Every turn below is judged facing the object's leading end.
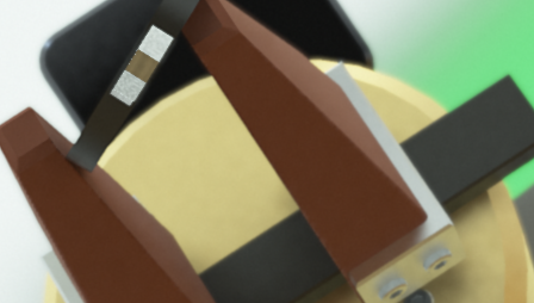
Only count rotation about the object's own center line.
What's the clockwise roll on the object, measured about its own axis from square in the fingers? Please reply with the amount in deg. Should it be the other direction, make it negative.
-25
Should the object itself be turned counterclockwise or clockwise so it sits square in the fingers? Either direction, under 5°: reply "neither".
clockwise
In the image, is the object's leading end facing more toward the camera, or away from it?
toward
